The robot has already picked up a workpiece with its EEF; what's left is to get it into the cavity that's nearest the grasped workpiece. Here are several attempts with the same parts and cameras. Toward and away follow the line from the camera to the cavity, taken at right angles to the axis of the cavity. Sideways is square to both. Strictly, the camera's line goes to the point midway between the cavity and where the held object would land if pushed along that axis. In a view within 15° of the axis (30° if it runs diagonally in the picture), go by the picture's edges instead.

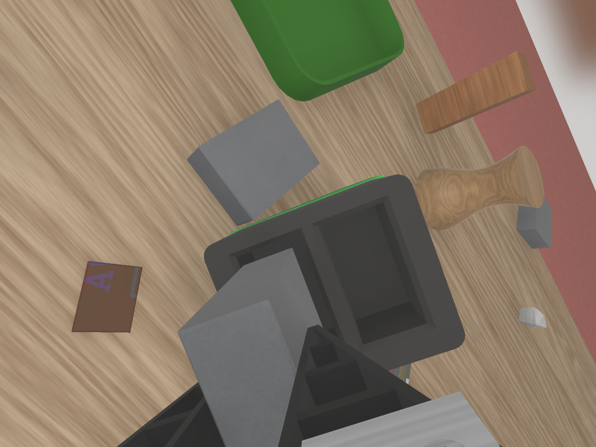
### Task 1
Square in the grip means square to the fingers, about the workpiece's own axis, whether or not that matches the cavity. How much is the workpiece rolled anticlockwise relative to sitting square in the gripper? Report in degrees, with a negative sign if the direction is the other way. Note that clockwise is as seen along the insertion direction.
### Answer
0
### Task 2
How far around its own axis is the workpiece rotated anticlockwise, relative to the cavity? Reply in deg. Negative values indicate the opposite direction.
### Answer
0
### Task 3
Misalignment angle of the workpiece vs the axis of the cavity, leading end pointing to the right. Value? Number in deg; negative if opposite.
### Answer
0
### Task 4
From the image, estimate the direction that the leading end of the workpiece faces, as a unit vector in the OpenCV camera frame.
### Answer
[0.06, -0.09, 0.99]

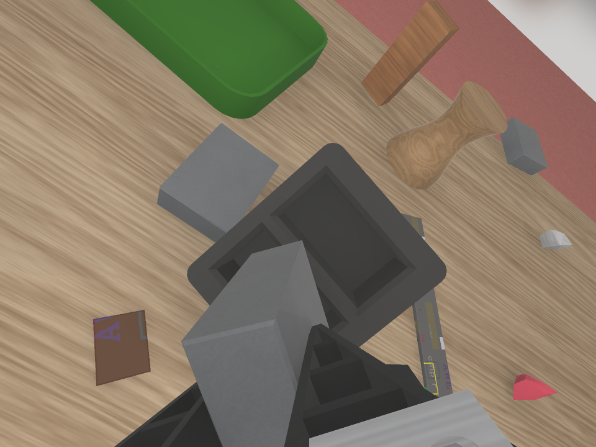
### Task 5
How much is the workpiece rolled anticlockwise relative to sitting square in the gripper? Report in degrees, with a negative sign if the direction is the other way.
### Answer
-4
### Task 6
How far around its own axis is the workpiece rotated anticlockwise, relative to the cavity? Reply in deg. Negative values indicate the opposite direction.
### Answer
-25
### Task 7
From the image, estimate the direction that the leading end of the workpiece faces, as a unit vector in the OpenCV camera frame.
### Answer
[0.10, -0.19, 0.98]

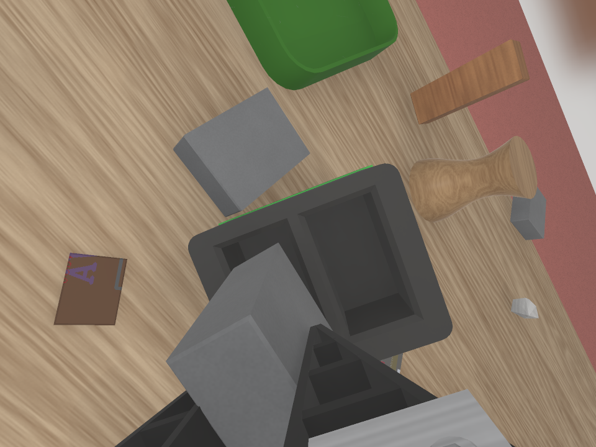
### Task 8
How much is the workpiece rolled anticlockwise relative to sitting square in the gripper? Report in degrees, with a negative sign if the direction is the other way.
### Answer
10
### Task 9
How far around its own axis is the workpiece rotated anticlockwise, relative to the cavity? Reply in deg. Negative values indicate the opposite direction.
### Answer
10
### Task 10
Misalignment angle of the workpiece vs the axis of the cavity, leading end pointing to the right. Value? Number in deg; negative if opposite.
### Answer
-2
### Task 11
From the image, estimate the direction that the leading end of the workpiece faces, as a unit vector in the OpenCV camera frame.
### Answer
[0.03, -0.17, 0.99]

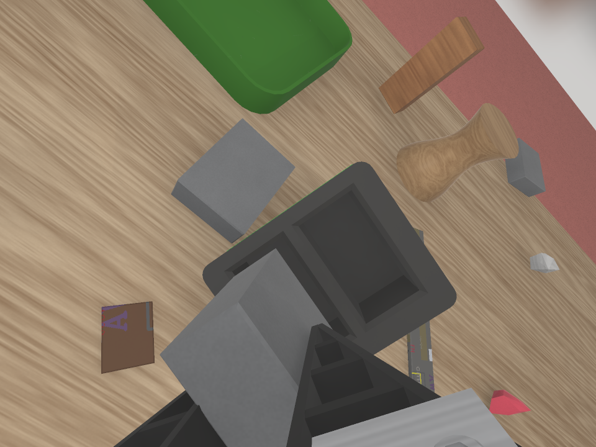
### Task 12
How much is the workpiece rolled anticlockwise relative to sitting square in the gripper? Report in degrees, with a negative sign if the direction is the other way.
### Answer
14
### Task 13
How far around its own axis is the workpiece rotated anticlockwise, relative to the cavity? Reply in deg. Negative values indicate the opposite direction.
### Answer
0
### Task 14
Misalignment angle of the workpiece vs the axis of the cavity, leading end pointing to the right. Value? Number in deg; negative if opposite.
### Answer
0
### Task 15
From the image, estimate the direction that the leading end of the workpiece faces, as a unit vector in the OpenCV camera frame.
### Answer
[0.06, -0.10, 0.99]

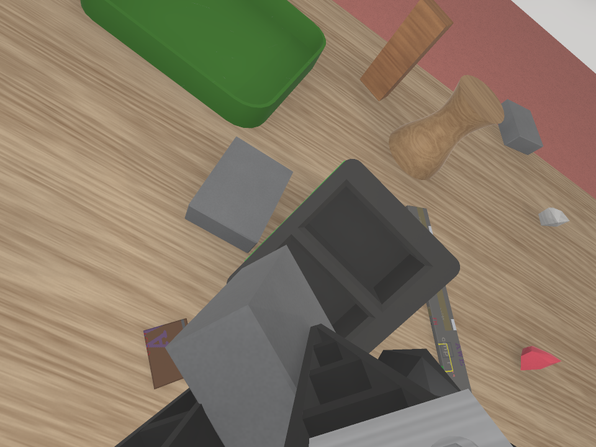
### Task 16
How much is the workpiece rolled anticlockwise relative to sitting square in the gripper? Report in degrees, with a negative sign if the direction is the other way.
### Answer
8
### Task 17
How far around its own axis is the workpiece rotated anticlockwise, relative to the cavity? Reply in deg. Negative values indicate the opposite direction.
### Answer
-16
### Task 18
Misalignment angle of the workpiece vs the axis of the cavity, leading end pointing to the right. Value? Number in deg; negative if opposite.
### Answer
1
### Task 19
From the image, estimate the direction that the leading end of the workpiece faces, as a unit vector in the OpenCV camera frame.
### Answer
[0.09, -0.12, 0.99]

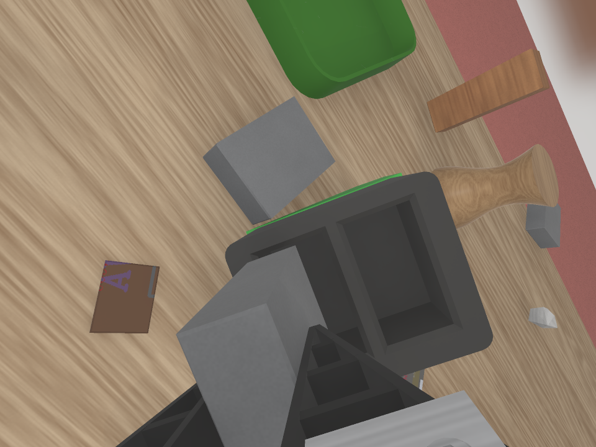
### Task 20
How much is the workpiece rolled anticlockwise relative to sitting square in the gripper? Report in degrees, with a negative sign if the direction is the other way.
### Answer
0
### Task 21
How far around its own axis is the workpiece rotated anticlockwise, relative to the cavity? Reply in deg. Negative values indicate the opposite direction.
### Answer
0
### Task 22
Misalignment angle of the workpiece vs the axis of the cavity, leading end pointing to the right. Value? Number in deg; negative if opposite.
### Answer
1
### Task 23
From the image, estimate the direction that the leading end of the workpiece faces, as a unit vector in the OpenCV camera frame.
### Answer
[0.09, -0.12, 0.99]

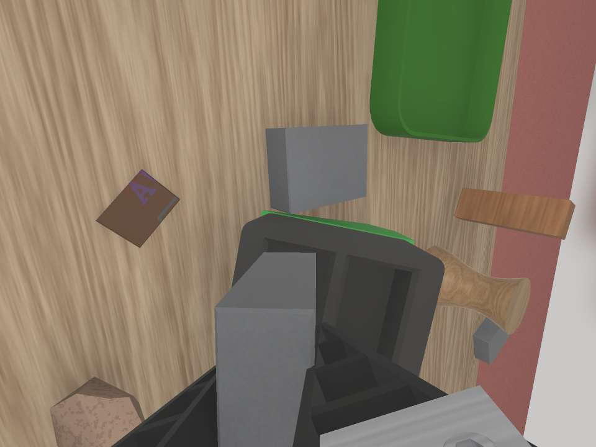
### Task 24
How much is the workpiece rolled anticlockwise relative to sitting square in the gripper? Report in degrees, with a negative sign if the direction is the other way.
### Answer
-21
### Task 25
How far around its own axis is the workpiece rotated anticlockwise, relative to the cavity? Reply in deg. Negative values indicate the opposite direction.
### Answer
11
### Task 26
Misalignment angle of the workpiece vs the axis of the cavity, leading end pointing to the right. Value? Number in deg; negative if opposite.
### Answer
0
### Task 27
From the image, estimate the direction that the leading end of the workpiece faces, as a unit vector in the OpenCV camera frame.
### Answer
[0.06, -0.09, 0.99]
